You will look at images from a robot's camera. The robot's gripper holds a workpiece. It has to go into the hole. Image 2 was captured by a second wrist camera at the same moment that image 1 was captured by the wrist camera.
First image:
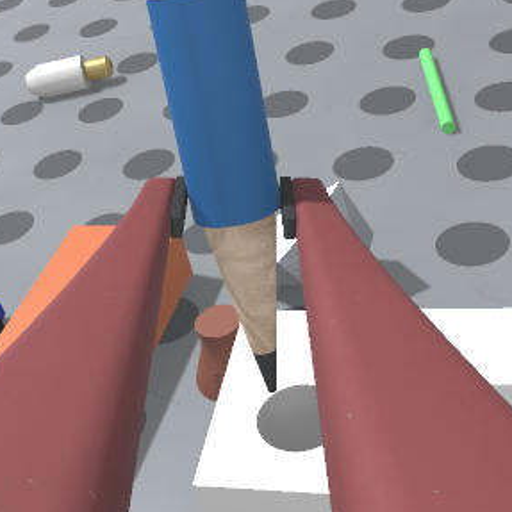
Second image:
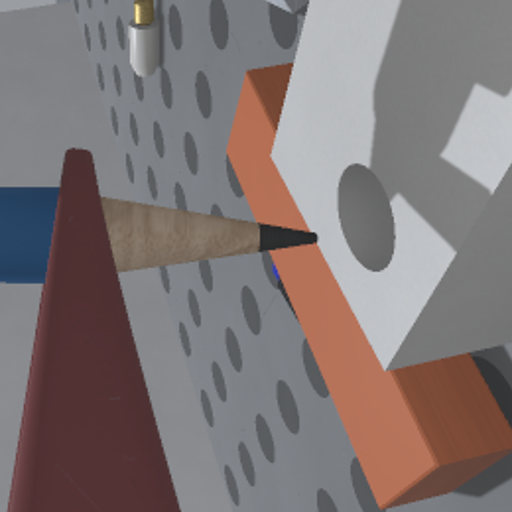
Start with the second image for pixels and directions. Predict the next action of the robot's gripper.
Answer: Tilt the workpiece's tail end 12 deg down in the image and 11 deg toward the camera, pivoting on its leading end. Shift the workpiece 1.8 mm up in the image and 4.5 mm toward the camera. Then push it straight in.
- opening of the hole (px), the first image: (299, 417)
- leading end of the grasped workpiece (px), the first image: (272, 390)
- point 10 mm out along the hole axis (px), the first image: (291, 384)
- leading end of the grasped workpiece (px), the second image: (316, 238)
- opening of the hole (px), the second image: (364, 217)
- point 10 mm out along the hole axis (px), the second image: (308, 228)
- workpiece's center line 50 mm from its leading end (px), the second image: (31, 234)
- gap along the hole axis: 7.1 mm
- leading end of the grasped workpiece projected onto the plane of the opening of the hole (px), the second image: (354, 230)
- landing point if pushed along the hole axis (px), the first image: (278, 412)
